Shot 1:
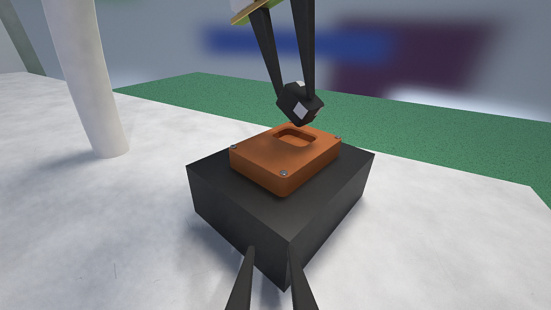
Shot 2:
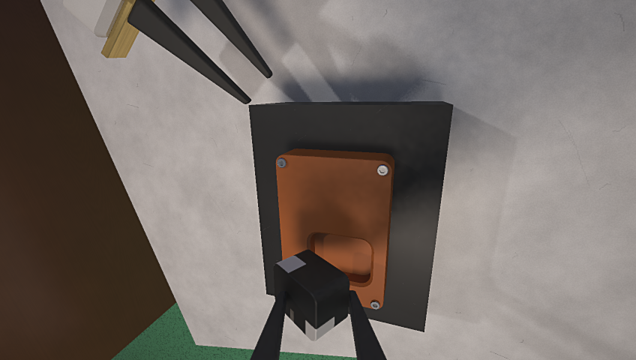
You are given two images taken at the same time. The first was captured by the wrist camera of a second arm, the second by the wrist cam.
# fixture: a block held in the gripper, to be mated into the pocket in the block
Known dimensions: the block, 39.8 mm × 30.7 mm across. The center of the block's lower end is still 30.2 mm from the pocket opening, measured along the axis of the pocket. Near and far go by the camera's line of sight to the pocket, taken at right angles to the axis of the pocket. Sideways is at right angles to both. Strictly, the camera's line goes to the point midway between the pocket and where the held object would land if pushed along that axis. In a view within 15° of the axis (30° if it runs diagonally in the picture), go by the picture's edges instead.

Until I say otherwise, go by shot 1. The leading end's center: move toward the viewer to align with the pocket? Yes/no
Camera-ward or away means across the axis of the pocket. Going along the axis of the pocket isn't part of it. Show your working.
Shot 1: leading end at (294, 111), pocket at (294, 135)
Shot 2: leading end at (325, 281), pocket at (339, 259)
Let g be the gap along the axis, d the offset away from shot 1's camera, and s the offset to the right in shot 1
s ≈ -2.1 mm
In shot 1 it looks 25.9 mm out along the axis: 0.9 g + 0.43 d = 25.9
In shot 2 it looks -1.7 mm across the axis (right is positive): 0.82 d - 0.57 s = -1.7
Solving: g = 30.5 mm, d = -3.5 mm
Answer: no

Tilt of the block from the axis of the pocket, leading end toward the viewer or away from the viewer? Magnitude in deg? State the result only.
19 deg away

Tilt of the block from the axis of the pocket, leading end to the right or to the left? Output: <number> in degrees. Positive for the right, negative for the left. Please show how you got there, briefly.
Leading end at (294, 111)
20 mm back along its center line: (302, 98)
If it were straight, that would be at (295, 93)
The difference has a component of 7.5 px to the right
At about 0.96 px/mm, that's 7.5 / 0.96 = 7.8 mm
Its back end leans asin(7.8 / 20) = 23° that way, so its leading end points to the left
Answer: -23

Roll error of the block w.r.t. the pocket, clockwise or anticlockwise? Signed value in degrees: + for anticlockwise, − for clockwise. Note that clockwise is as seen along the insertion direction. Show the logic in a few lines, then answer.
Across its leading end, its midline runs from (283, 99) to (305, 124)
Matched to the pocket, that would run from (282, 100) to (306, 124)
So it's rolled about 1° clockwise
Answer: -1

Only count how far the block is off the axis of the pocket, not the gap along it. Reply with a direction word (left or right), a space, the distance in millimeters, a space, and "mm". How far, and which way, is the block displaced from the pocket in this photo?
left 2.1 mm

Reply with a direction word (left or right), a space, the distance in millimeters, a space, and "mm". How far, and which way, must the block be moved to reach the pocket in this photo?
right 2.1 mm
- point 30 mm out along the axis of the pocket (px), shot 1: (296, 111)
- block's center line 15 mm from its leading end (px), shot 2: (306, 292)
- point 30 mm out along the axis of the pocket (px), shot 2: (326, 286)
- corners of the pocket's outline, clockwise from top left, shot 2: (308, 232), (371, 242), (369, 286), (310, 274)
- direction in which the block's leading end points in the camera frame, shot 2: [0.75, -0.19, 0.64]
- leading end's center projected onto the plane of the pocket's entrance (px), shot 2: (338, 254)
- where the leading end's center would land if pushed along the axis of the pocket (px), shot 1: (292, 136)
